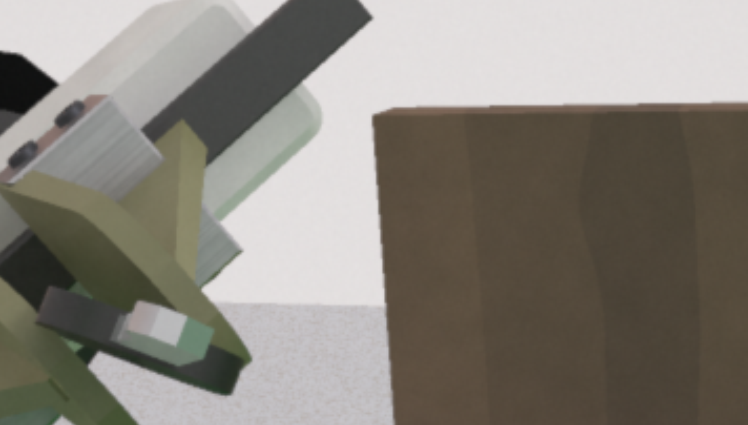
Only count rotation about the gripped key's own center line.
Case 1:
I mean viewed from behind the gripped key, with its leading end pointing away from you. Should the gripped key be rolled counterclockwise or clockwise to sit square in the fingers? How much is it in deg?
Counterclockwise, 26.7°
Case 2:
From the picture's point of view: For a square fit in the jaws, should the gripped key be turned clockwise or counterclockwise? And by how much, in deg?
Clockwise, 26.7°
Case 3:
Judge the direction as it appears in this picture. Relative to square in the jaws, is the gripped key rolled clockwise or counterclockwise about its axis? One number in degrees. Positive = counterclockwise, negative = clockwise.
26.7
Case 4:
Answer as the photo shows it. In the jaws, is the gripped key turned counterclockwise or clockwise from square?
Counterclockwise
